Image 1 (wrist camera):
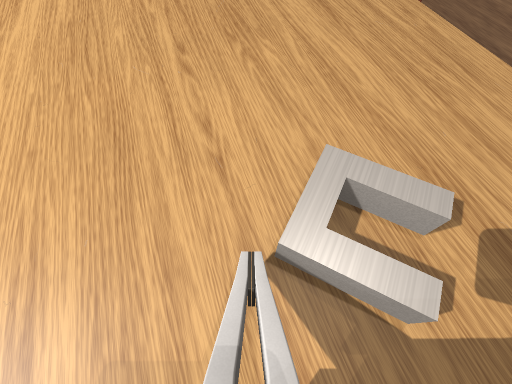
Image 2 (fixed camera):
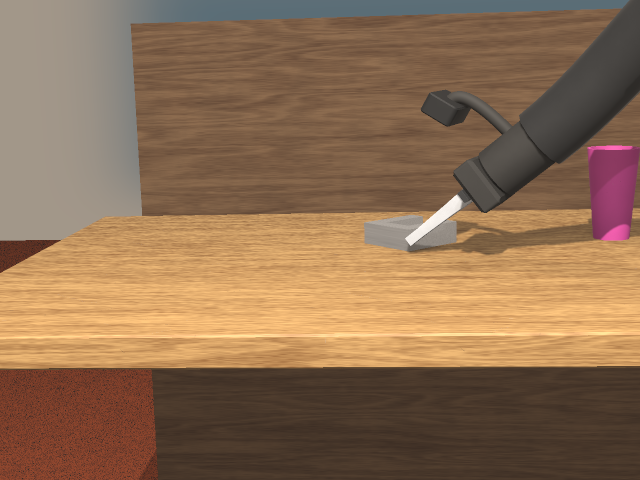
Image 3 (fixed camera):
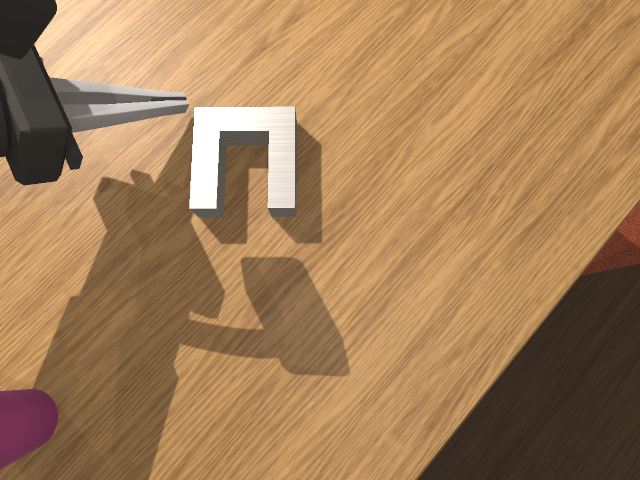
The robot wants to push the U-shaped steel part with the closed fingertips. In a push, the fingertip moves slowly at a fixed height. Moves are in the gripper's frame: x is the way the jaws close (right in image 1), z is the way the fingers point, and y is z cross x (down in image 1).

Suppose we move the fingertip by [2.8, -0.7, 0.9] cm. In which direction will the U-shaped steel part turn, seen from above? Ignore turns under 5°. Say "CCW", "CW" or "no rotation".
no rotation

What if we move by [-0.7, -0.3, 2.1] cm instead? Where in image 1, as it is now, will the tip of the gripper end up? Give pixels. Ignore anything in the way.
[240, 235]

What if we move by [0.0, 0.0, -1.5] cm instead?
[251, 277]
